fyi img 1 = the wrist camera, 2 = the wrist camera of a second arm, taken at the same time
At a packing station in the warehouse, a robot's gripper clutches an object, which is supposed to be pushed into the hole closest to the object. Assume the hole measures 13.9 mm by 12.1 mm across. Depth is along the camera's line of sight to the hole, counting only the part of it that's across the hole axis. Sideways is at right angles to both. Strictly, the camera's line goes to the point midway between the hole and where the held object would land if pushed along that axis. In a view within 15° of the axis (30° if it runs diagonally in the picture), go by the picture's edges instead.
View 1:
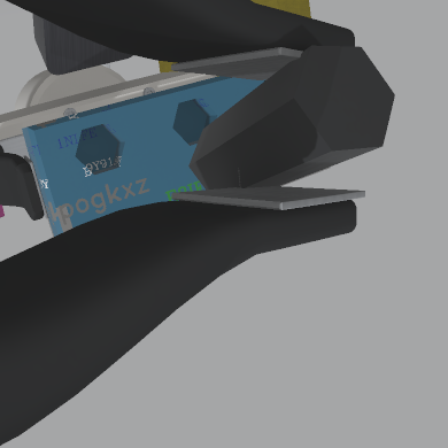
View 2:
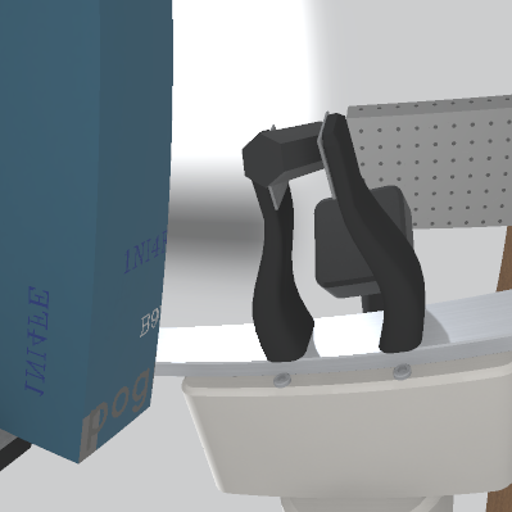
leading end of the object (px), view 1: (227, 162)
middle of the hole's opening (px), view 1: (100, 148)
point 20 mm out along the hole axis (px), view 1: (120, 149)
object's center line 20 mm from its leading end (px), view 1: (293, 126)
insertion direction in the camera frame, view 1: [-0.49, 0.01, 0.87]
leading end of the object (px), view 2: (262, 160)
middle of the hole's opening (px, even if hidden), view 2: (92, 256)
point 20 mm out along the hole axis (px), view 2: (167, 221)
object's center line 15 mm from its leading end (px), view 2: (294, 152)
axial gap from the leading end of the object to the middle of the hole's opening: 71.3 mm
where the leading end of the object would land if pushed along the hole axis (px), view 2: (79, 242)
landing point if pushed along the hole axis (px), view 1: (107, 154)
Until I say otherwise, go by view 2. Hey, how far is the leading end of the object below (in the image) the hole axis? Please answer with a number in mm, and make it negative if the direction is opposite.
-2.3
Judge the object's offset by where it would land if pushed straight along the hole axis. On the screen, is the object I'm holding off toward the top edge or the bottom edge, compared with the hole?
top
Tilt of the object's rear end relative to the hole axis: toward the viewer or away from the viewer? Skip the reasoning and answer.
toward
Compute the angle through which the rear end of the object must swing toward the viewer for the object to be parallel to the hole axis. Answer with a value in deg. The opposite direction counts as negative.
-12
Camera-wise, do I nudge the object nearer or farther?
nearer
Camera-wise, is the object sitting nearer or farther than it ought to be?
farther
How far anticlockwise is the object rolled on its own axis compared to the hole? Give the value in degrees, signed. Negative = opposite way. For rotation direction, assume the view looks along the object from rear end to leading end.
-12
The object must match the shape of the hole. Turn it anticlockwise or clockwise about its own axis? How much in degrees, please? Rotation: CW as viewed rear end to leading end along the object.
12° anticlockwise
